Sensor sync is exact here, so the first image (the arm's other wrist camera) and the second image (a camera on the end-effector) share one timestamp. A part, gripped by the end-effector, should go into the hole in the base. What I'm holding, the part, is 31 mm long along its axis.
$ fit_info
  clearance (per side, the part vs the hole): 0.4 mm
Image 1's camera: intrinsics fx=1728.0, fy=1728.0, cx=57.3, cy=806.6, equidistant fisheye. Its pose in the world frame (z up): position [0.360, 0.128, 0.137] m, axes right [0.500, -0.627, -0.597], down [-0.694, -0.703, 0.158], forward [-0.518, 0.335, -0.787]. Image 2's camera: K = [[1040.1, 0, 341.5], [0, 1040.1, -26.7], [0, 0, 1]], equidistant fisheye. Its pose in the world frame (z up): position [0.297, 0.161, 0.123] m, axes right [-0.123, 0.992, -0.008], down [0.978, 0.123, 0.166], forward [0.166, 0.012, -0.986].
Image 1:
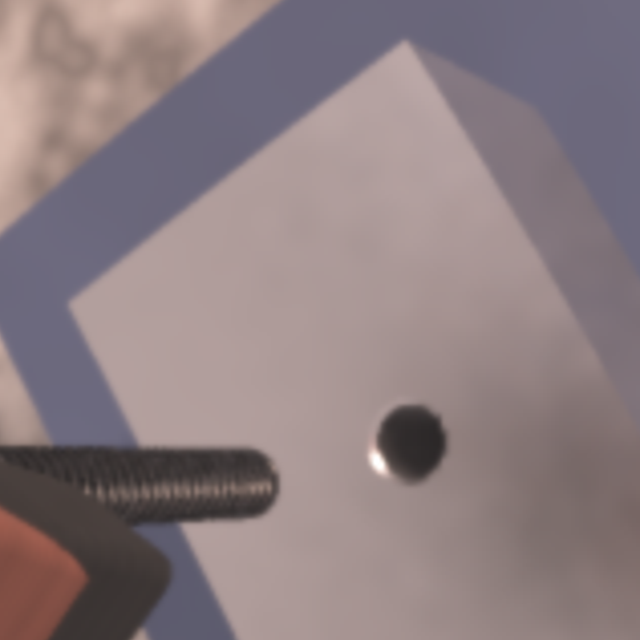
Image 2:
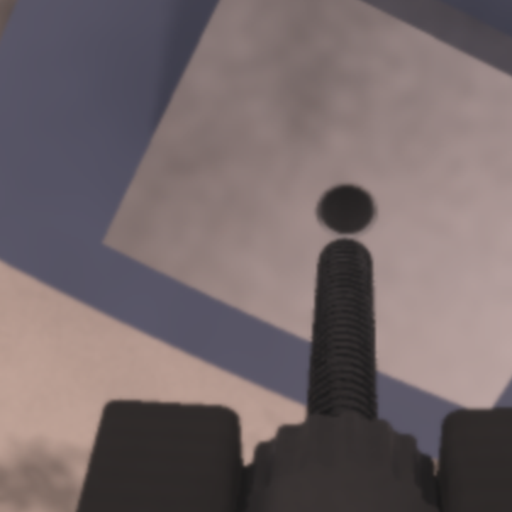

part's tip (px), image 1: (250, 483)
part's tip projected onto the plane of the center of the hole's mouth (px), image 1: (385, 483)

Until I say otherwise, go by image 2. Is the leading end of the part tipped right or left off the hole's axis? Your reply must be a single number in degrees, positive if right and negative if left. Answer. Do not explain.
0.2

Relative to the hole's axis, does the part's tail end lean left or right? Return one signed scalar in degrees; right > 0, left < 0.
-0.2
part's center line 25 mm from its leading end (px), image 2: (340, 467)
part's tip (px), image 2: (345, 261)
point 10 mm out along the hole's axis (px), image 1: (334, 437)
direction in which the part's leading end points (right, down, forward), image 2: [0.01, -0.16, 0.99]
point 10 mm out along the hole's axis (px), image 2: (346, 260)
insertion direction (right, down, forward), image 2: [0.01, -0.17, 0.99]
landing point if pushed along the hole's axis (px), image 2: (346, 178)
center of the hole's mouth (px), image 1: (408, 441)
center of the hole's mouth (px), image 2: (347, 211)

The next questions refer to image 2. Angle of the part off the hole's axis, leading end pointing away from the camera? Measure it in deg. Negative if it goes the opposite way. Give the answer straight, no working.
0.5

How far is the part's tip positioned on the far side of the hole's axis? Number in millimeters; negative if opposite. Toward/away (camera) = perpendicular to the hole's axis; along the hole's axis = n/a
-3.1

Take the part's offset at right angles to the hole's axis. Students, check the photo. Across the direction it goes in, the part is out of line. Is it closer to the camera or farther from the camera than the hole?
Closer
